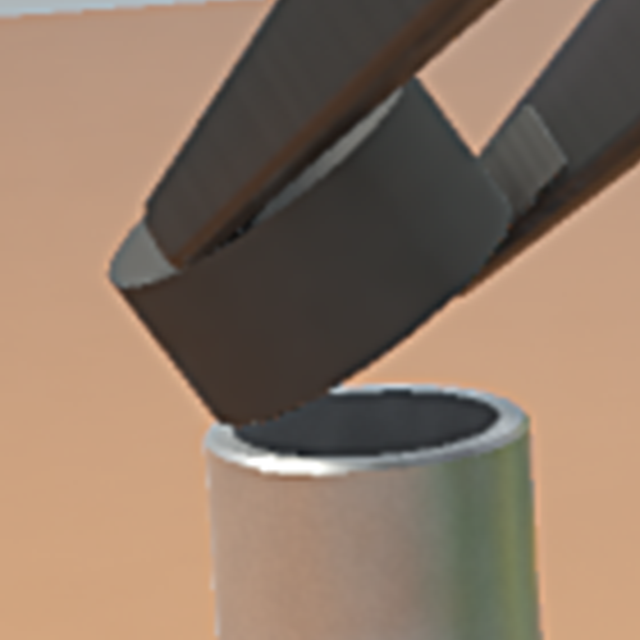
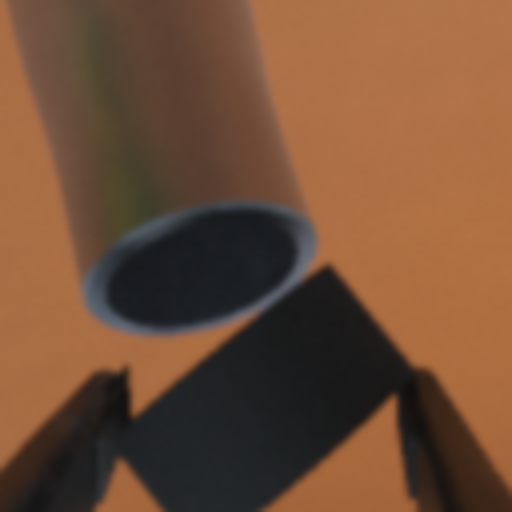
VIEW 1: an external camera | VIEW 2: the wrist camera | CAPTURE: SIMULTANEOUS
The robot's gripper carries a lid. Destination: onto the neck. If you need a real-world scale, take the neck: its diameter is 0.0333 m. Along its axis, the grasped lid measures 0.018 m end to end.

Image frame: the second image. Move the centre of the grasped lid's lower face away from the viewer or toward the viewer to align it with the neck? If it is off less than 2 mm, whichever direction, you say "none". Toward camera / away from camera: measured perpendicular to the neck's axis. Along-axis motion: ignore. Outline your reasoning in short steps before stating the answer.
The second image: leading end at (222, 350), neck at (204, 276)
The first image: leading end at (362, 311), neck at (366, 422)
Let g be the gap along the axis, d the offset away from the second image's camera, and s the offset to the right in the second image
s ≈ -0.3 mm
In the second image it looks 10.0 mm out along the axis: 0.87 g + 0.49 d = 10.0
In the first image it looks 0.2 mm across the axis (right is positive): -0.78 d - 0.62 s = 0.2
Solving: g = 11.5 mm, d = 0.0 mm
Answer: none
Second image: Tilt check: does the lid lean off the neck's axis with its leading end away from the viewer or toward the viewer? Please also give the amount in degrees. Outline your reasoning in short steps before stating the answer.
If it were straight, the lid would be seen about 64° from end-on
It's seen about 88° from end-on
Its rear end leans 88 - 64 = 24° away from the viewer, so its leading end points toward the viewer
Answer: 24° toward
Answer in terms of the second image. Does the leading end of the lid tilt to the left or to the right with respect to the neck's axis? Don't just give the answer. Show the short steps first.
Leading end at (222, 350)
10 mm back along its center line: (269, 410)
If it were straight, that would be at (240, 418)
The difference has a component of 30.1 px to the right
At about 7.76 px/mm, that's 30.1 / 7.76 = 3.9 mm
Its rear end leans asin(3.9 / 10) = 23° that way, so its leading end points to the left
Answer: left
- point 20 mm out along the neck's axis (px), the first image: (355, 230)
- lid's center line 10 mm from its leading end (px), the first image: (305, 234)
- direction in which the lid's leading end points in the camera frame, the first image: [0.57, 0.76, 0.31]
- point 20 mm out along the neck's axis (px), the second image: (240, 407)
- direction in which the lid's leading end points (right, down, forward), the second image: [-0.63, -0.77, 0.08]
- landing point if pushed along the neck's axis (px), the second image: (202, 276)
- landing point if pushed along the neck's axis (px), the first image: (368, 422)
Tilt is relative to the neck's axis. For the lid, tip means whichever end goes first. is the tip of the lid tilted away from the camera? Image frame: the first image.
yes
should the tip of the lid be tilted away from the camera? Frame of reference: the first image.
no
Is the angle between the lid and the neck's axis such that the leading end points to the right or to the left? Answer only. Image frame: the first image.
right
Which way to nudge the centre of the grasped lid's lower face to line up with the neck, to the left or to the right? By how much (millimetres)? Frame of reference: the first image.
0.2 mm left
